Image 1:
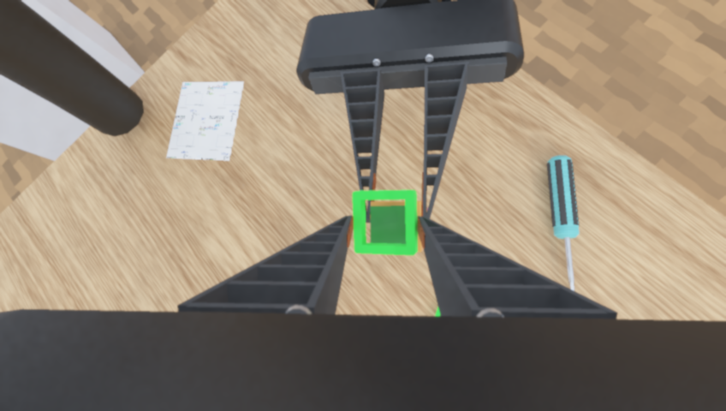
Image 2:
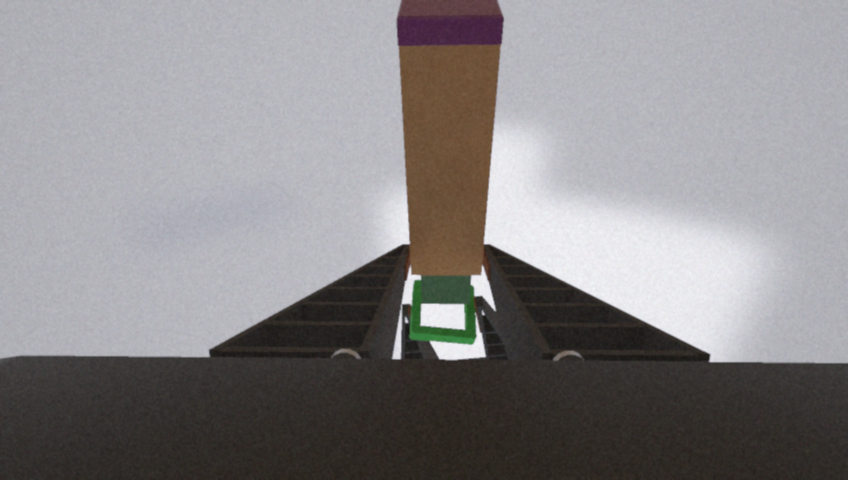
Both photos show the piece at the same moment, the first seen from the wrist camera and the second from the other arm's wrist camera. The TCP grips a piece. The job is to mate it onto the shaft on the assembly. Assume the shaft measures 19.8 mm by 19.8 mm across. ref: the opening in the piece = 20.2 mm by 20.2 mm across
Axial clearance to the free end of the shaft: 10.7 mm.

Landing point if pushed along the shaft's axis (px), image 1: [389, 221]

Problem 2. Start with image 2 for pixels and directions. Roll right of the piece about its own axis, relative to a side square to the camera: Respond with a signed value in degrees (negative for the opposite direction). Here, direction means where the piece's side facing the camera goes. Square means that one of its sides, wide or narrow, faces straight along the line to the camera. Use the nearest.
+14
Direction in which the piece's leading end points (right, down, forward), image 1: [0.34, -0.08, 0.94]
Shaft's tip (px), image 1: [390, 226]
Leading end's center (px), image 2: [444, 307]
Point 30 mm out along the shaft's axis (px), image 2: [444, 331]
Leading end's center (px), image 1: [386, 221]

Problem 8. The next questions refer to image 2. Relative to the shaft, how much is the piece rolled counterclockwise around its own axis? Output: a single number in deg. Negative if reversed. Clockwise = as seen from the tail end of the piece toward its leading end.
0
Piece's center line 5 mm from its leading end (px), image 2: [442, 313]
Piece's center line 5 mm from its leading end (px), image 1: [383, 222]

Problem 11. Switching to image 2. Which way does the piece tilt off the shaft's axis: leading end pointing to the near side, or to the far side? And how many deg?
Near side, 8 degrees

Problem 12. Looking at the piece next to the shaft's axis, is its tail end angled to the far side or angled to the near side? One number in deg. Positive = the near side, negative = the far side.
-8

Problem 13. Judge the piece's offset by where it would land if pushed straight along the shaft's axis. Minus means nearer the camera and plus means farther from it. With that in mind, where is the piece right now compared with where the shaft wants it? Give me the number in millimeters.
-2 mm
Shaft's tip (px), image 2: [445, 286]
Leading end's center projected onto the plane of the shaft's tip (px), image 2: [444, 290]

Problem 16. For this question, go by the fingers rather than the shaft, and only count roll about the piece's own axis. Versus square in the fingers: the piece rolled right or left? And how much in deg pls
Left, 2 degrees
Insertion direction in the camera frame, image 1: [0.20, 0.05, 0.98]

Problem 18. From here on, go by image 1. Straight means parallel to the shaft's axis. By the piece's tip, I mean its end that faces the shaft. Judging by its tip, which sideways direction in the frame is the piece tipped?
Right

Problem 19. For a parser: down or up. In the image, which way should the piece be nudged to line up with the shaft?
down

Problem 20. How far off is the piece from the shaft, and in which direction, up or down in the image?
2 mm up
